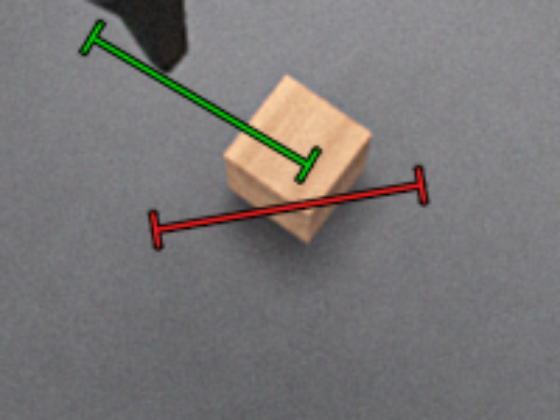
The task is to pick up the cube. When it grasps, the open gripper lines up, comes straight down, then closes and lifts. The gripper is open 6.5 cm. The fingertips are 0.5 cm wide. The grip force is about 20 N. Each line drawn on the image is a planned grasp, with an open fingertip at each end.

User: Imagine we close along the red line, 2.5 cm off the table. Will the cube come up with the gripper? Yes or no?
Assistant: No
